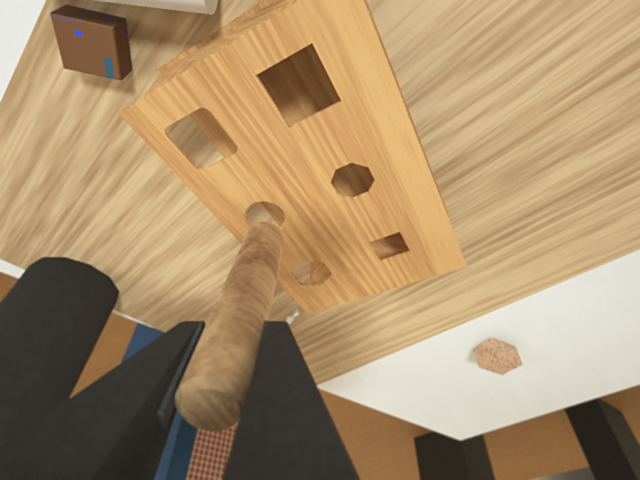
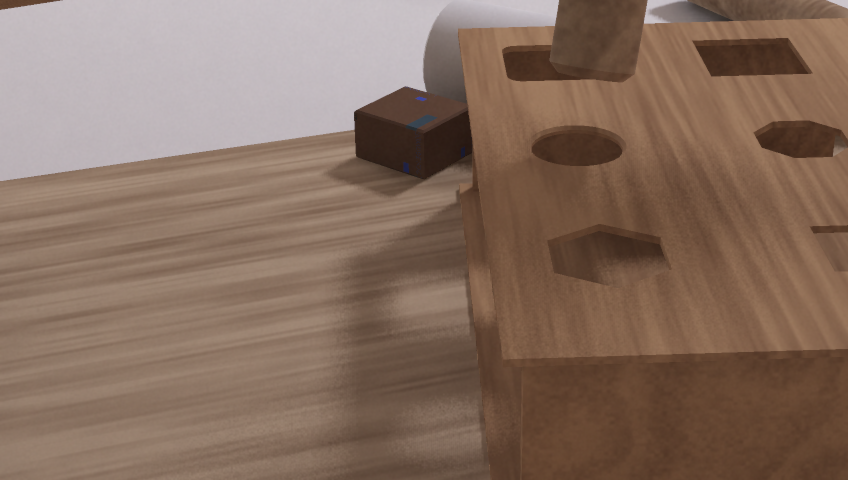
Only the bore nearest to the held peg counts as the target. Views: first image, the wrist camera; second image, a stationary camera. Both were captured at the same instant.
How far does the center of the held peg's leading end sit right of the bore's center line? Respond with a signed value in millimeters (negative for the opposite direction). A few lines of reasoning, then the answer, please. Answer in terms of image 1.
Tip at x=265, y=237, bore at x=265, y=217
Gap along the axis ≈ 15.3 mm
Pushed straight in, it lands at x=269, y=216
Its miss has a component of 3.5 px right
Scale that way ≈ 2.04 px/mm
Offset = 3.5 / 2.04 = 1.7 mm
Answer: 1.7
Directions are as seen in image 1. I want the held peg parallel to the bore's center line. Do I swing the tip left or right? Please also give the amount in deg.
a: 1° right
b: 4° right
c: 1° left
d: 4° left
d
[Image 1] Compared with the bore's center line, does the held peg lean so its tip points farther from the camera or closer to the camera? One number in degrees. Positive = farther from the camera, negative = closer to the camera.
19
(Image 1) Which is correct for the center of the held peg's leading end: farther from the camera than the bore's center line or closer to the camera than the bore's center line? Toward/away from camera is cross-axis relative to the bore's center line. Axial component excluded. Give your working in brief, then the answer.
Image 1: tip at x=265, y=237, bore at x=265, y=217
Image 2: tip at x=590, y=76, bore at x=576, y=145
Let g be the gap along the axis, d the offset away from image 1's camera, and s the offset to the right in image 1
s ≈ 1.7 mm
In image 1 it looks 9.0 mm out along the axis: 0.67 g + 0.74 d - 0.01 s = 9.0
In image 2 it looks 14.0 mm out along the axis: 0.91 g - 0.35 d - 0.23 s = 14.0
Solving: g = 15.2 mm, d = -1.6 mm
Answer: Closer
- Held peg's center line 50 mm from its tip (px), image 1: x=246, y=296
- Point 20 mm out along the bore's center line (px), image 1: x=260, y=246
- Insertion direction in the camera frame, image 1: [0.01, -0.70, 0.72]
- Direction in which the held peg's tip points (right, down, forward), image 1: [0.00, -0.42, 0.91]
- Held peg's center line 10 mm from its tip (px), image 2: x=598, y=28
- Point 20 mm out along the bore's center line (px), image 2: x=579, y=55
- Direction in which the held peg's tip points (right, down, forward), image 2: [-0.14, 0.97, 0.18]
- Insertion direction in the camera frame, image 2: [0.02, 0.88, 0.47]
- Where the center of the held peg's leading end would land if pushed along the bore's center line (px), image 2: x=587, y=144
